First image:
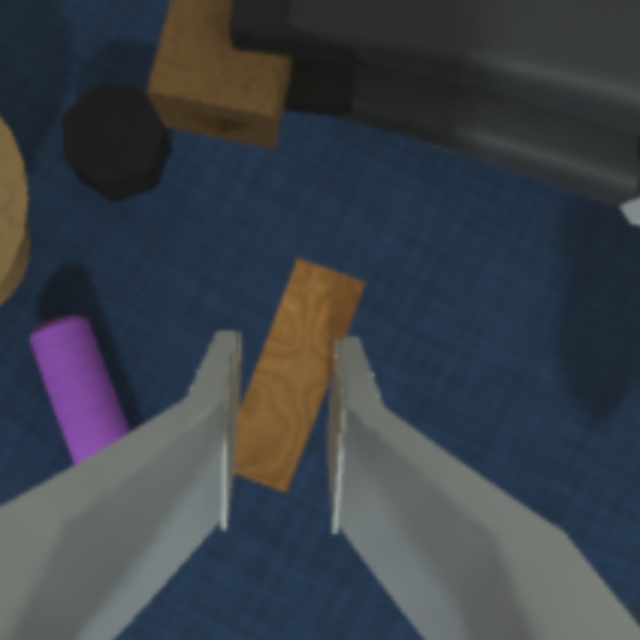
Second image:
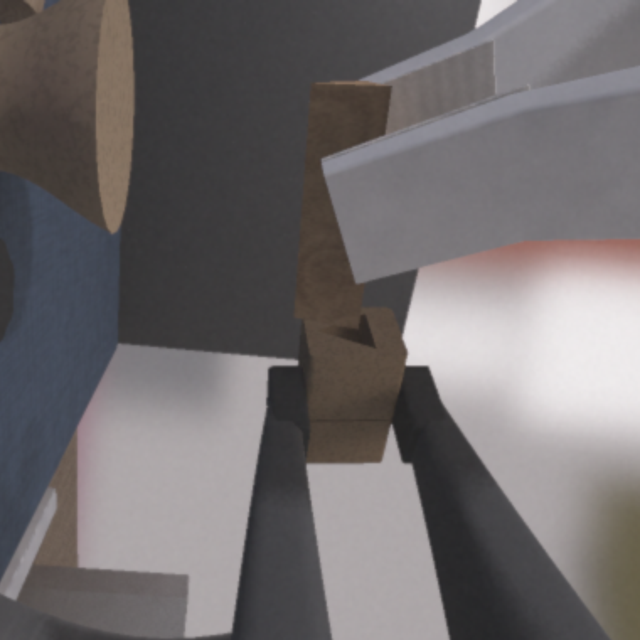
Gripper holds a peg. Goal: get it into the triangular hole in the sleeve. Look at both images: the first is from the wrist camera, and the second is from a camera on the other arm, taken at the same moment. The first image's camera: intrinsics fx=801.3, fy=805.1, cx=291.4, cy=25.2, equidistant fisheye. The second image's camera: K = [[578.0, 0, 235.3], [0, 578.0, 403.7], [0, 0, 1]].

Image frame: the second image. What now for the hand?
Tilt the peg's tail end 9° closer to the camera, pivoting on its leading end. Turn it 6° clockwise, as seen from its tail end. Shift the peg 5.4 mm right and 27.9 mm farther from the camera. Then push it straight in.
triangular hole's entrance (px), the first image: (214, 122)
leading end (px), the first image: (332, 272)
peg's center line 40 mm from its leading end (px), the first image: (256, 472)
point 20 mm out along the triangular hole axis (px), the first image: (189, 231)
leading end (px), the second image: (330, 316)
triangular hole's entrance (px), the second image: (352, 330)
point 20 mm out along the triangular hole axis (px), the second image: (364, 259)
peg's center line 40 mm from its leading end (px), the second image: (355, 89)
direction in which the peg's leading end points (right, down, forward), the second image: [-0.01, 0.85, 0.53]
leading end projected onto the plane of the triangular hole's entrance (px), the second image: (320, 396)
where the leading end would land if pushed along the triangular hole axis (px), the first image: (352, 162)

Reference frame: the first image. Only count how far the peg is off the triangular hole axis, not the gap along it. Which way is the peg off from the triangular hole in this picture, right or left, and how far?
Right, 26.5 mm

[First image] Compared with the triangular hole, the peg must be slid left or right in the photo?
Left
